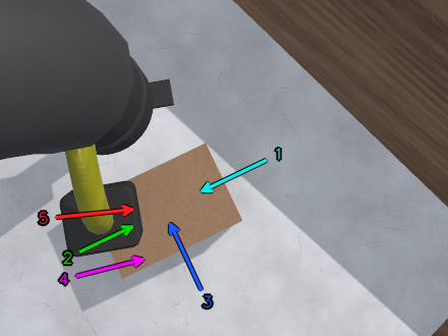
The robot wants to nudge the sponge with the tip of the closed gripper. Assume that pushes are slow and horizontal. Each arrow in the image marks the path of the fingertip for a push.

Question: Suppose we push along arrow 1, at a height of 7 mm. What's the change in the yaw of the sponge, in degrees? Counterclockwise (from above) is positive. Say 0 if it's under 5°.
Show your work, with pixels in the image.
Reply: The push goes from [265, 160] to [202, 190].
In the image, it goes mostly left.
The center of mass is at [165, 209].
The push's line passes through the center of mass.
Pushing left, through the center of mass, slides it with almost no turn.
Answer: 0
